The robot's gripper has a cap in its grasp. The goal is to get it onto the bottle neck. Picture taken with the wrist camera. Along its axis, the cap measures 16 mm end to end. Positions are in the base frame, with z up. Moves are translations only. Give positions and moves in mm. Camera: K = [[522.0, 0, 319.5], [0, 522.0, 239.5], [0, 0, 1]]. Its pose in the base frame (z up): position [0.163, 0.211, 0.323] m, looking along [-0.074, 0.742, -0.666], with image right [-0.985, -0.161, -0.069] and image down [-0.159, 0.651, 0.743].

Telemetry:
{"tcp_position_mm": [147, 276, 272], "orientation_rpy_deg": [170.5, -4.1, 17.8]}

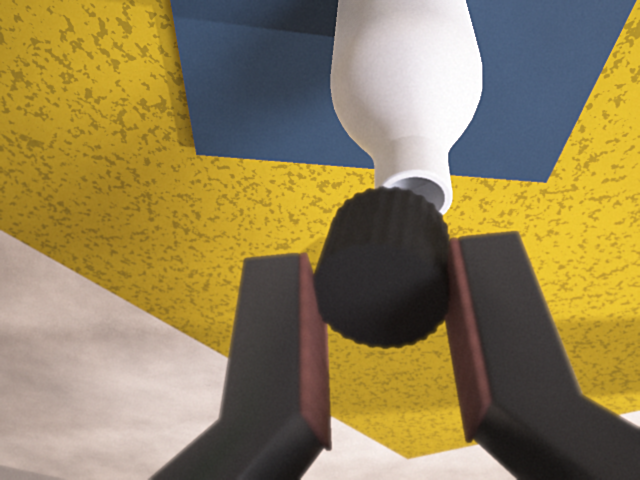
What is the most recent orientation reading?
[170.5, -4.1, 17.8]
